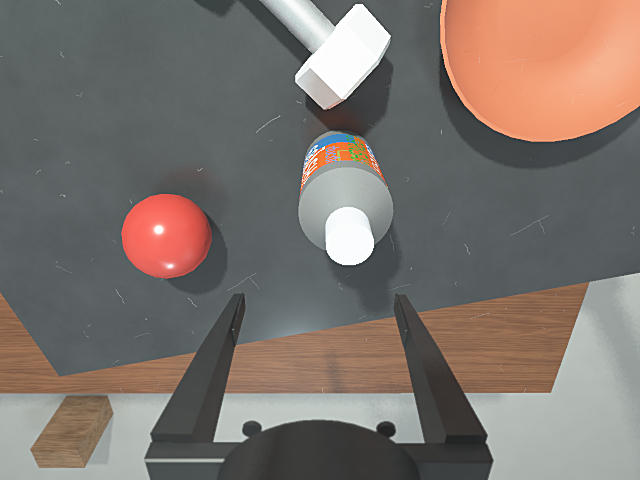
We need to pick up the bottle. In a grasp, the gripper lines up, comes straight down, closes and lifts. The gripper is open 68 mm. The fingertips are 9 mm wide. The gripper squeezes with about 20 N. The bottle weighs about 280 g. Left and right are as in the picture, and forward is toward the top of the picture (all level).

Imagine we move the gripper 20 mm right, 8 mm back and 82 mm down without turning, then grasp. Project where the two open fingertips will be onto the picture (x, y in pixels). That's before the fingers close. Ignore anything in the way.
(297, 234) and (404, 235)

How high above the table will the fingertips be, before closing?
128 mm

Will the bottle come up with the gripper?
Yes.

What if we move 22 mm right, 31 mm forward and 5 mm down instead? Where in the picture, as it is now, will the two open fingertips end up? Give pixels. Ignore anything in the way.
(292, 234) and (449, 234)

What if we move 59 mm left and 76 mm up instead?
(5, 451) and (235, 453)
